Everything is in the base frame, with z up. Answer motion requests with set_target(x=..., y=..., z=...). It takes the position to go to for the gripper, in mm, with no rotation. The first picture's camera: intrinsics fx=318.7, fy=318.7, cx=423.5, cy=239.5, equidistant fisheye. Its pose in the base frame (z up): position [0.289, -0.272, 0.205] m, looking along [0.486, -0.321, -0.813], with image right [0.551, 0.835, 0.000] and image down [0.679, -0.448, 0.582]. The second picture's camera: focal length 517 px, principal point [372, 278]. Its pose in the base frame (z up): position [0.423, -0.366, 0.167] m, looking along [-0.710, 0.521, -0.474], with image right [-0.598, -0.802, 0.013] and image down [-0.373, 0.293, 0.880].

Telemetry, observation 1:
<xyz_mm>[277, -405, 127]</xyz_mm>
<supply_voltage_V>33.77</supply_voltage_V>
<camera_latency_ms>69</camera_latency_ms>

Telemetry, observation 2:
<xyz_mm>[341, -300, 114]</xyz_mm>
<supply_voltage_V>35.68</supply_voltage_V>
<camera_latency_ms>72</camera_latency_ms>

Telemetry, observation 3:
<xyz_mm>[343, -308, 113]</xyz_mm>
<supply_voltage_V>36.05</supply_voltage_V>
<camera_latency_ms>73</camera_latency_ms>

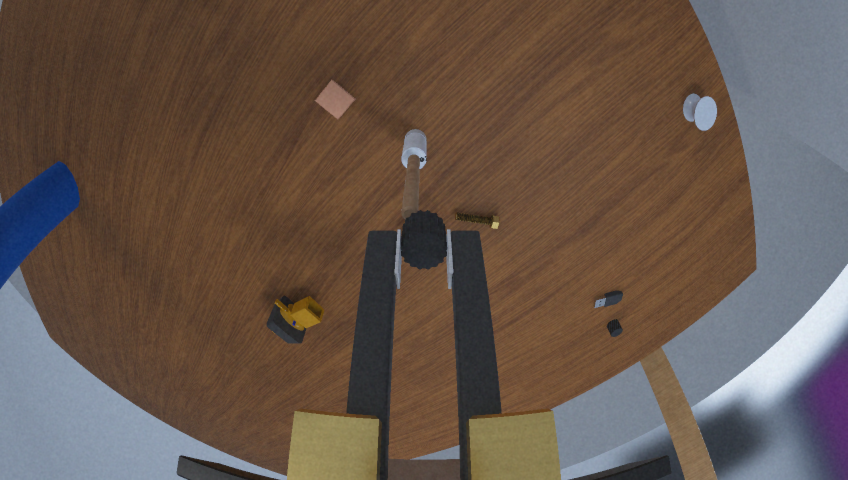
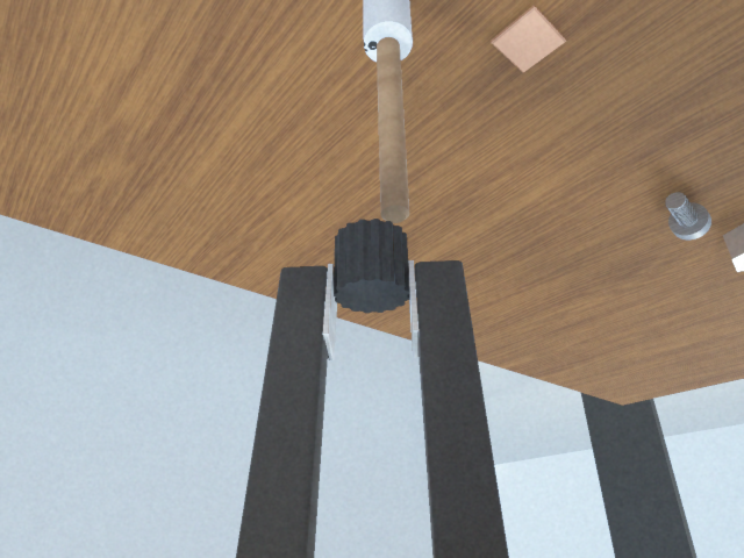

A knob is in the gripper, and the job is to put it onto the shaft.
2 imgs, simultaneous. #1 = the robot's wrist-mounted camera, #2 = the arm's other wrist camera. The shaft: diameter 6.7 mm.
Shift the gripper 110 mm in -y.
set_target(x=343, y=-418, z=113)
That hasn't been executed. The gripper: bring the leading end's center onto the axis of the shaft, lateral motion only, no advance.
set_target(x=338, y=-312, z=113)
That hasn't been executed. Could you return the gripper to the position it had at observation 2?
set_target(x=341, y=-300, z=114)
